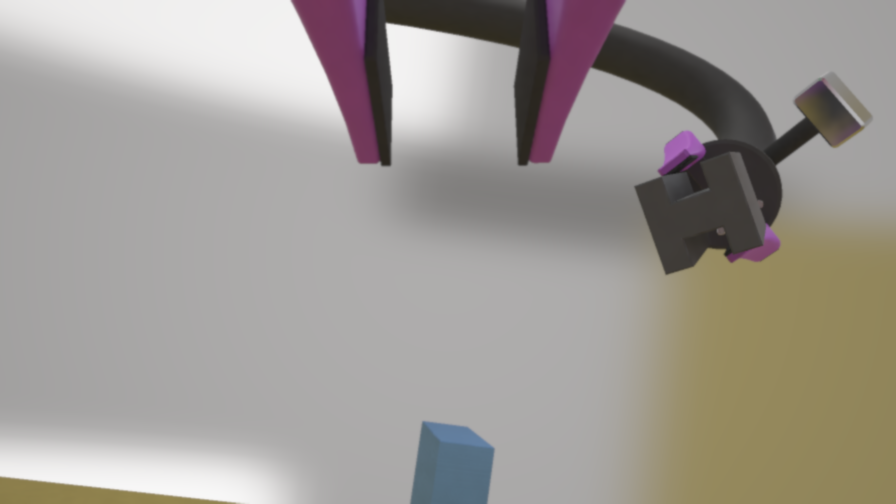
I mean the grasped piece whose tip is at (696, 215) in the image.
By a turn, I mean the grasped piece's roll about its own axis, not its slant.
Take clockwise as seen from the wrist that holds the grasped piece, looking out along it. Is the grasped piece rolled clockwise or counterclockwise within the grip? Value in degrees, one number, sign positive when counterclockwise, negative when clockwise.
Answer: 18

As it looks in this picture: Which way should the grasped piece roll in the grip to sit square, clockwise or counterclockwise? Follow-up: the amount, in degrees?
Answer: Counterclockwise, 18°

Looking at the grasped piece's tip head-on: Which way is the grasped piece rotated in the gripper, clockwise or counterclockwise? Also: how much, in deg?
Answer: Clockwise, 18°

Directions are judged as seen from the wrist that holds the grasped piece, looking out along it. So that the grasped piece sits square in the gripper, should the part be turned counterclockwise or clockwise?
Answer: Clockwise

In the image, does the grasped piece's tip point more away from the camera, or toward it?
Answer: Toward
